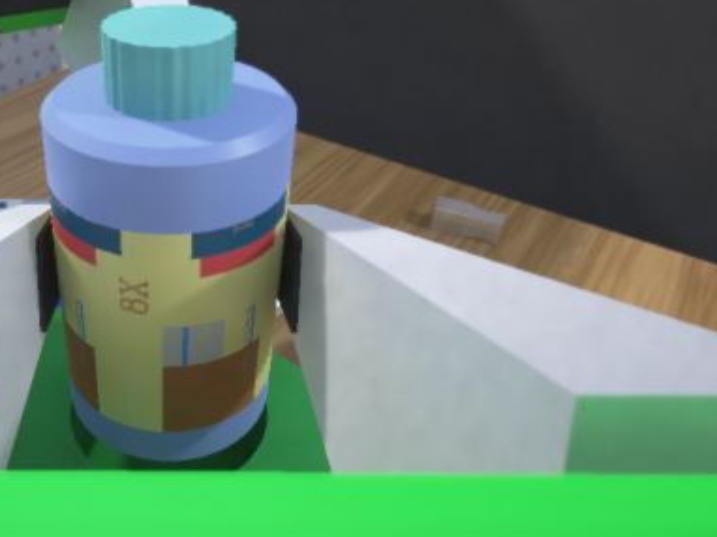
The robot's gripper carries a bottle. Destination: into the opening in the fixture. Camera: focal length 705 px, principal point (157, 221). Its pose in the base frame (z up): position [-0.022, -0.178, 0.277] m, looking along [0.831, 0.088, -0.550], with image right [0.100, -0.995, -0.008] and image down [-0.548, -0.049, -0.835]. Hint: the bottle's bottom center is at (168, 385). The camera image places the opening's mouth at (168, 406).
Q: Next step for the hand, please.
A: It's lined up and straight, so guide it straight in.
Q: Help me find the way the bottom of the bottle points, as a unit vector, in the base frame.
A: [0.00, 0.00, -1.00]
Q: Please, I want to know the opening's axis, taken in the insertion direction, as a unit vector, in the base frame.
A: [0.00, 0.00, -1.00]
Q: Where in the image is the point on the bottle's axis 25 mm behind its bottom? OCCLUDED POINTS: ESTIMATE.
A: (168, 299)
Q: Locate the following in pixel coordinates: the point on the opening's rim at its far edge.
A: (168, 338)
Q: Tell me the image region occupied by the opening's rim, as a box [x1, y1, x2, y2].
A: [70, 338, 267, 490]
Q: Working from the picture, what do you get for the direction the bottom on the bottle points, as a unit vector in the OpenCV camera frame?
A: [0.01, 0.83, 0.55]
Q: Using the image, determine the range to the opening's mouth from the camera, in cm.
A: 16.8 cm
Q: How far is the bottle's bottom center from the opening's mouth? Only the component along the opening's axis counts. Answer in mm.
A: 7 mm
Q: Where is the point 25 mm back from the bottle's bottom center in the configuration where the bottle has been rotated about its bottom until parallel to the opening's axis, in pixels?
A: (168, 299)
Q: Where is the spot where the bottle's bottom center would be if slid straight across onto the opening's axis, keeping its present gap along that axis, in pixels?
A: (168, 384)
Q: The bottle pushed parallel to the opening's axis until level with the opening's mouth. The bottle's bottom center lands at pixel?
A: (168, 407)
